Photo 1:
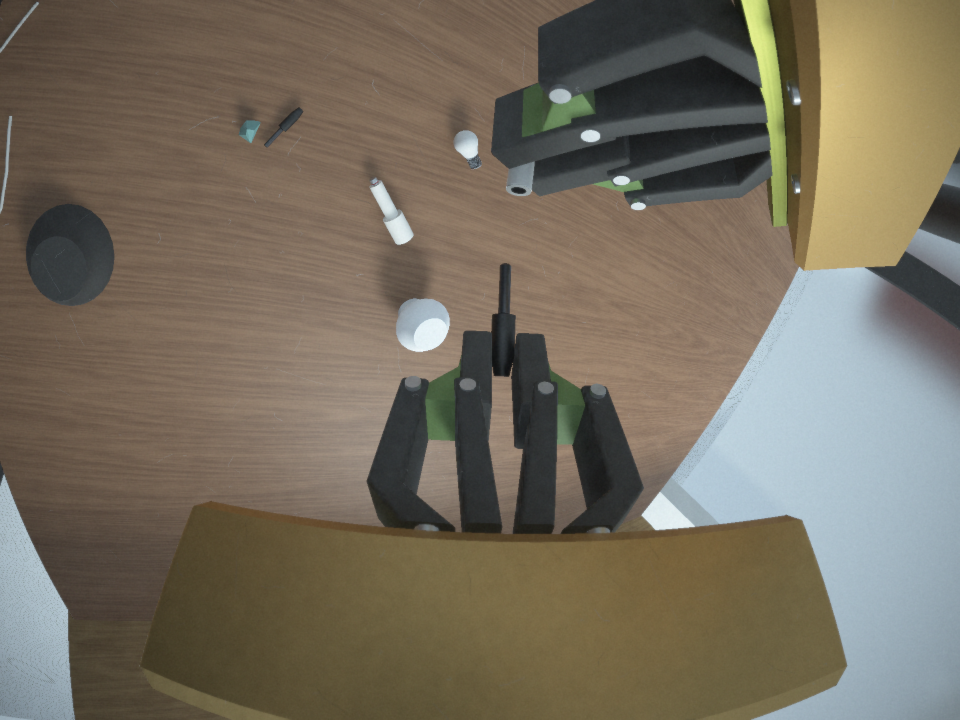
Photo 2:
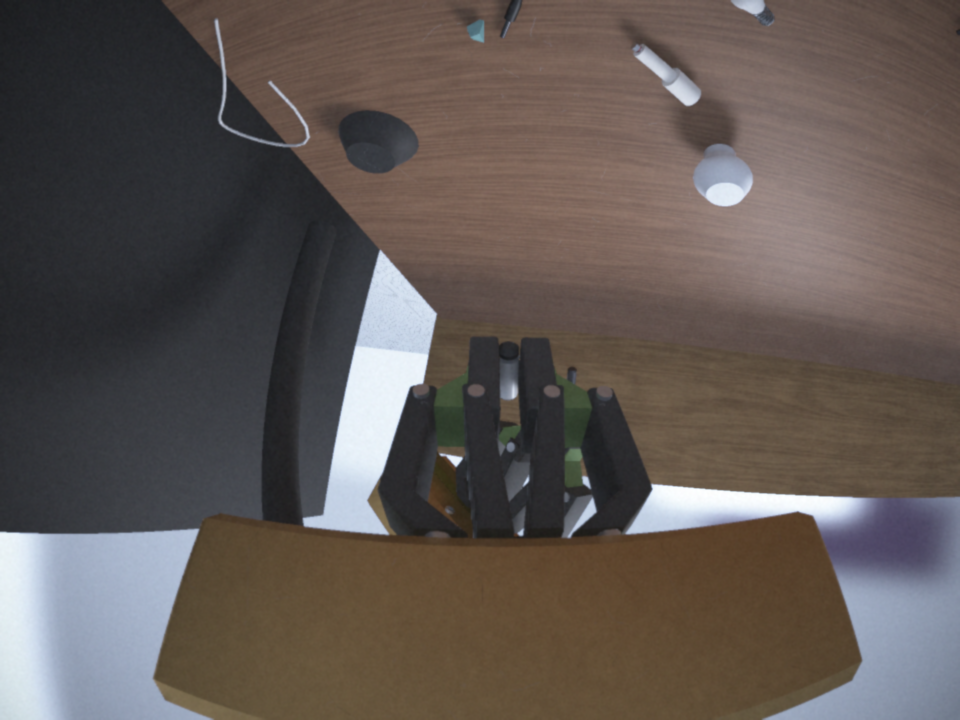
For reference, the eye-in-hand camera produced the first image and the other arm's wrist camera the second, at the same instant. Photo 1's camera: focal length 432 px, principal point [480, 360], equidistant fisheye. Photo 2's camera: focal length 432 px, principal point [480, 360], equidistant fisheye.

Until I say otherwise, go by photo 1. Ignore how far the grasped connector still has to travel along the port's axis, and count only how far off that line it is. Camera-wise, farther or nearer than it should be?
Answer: Farther
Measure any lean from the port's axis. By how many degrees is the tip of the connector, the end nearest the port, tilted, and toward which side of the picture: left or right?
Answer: 5.5° to the left
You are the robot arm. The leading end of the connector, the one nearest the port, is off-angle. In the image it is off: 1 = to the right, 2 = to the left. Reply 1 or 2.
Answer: 2
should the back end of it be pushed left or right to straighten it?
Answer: left
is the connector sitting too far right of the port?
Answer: no
